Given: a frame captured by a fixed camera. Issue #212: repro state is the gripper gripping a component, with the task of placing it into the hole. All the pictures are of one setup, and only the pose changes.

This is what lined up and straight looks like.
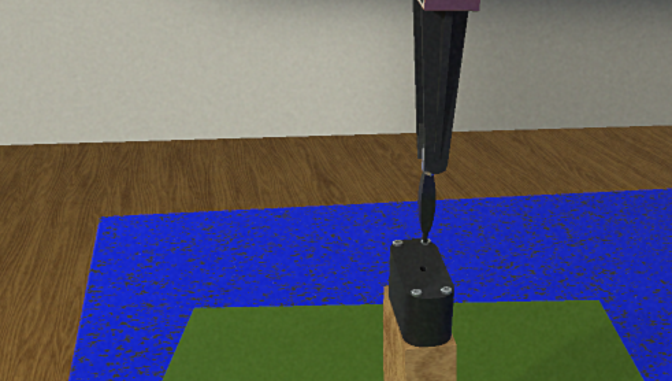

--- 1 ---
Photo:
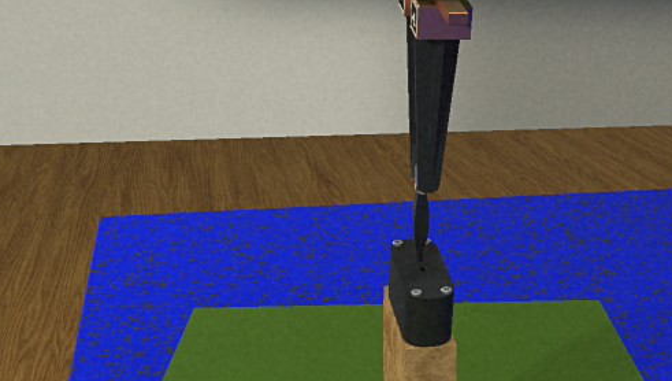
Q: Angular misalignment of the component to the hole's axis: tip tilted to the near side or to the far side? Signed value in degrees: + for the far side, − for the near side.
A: -3
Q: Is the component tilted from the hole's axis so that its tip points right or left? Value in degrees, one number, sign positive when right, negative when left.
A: 1
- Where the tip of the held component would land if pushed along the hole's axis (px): (419, 260)
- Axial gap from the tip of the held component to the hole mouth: 0 mm

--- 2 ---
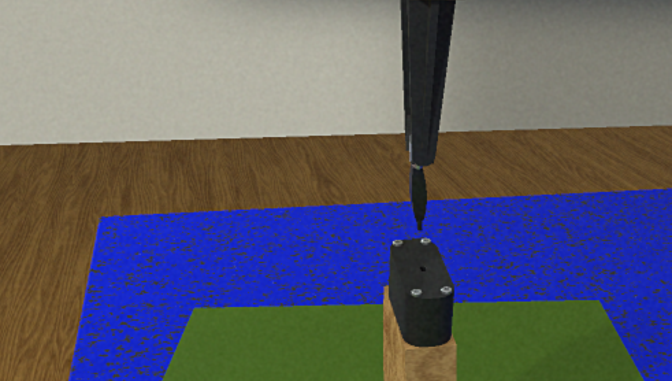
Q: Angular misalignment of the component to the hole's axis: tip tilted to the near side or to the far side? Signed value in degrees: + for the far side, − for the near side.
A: 8
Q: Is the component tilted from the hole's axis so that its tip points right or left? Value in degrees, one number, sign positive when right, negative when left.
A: 4
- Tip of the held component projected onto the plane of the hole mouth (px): (417, 268)
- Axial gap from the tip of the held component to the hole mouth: 25 mm

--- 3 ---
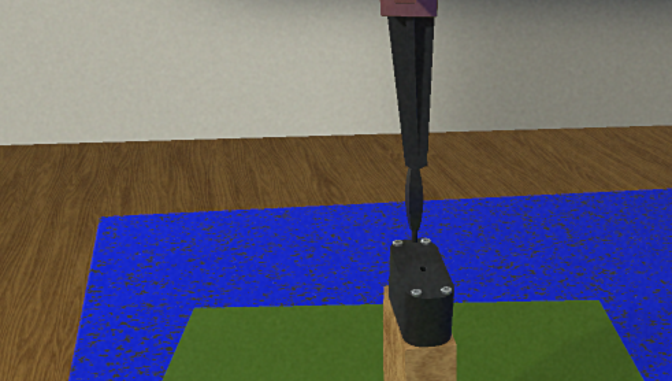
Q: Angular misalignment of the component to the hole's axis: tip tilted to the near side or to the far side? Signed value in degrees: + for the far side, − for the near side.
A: -12
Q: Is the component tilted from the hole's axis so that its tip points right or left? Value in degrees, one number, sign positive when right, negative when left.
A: 3
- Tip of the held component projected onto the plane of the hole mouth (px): (413, 263)
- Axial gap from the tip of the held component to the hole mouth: 14 mm

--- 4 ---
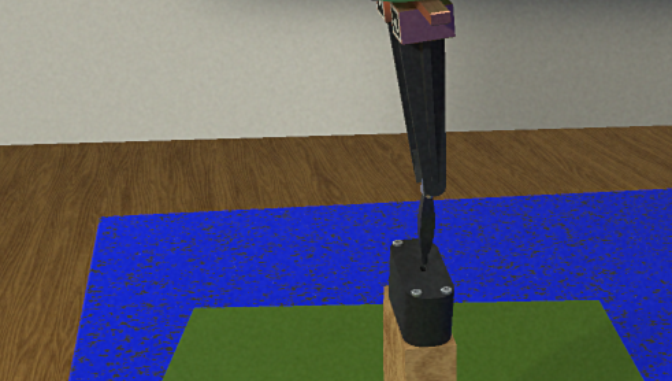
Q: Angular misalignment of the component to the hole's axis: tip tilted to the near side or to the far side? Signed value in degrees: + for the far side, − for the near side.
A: -1
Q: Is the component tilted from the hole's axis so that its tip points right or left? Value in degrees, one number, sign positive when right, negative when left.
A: 0
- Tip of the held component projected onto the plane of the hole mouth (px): (424, 265)
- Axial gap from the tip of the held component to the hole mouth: 2 mm

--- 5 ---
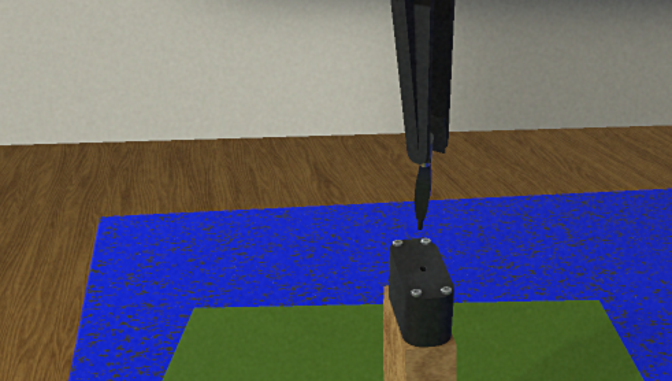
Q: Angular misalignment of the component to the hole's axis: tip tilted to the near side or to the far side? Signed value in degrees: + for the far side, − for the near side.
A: 7
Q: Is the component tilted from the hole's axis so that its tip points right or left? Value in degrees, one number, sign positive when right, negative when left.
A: -1
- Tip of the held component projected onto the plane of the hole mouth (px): (417, 269)
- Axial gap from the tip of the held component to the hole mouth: 26 mm

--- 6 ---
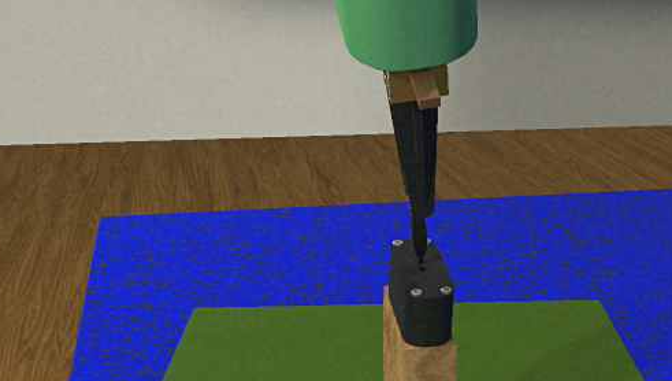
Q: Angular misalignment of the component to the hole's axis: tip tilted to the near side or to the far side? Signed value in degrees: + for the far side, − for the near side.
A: 19
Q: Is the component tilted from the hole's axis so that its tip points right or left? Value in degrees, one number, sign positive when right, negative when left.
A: 5
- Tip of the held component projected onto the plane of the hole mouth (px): (420, 265)
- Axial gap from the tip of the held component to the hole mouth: 2 mm

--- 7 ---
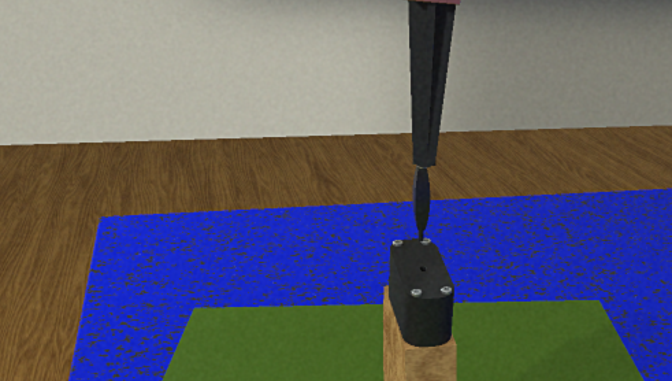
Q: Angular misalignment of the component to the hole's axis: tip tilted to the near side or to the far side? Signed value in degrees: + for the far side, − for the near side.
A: -5
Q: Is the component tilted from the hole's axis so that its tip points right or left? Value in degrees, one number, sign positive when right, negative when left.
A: 2
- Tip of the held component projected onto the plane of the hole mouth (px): (419, 274)
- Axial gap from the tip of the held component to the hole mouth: 22 mm
